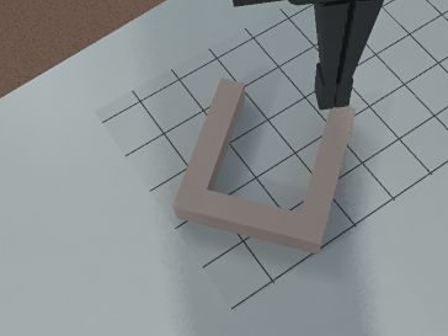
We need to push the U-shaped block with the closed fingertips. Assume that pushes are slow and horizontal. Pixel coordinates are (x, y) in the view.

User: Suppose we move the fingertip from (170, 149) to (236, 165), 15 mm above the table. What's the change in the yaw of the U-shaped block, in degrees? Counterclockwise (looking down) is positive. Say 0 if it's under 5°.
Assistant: 0
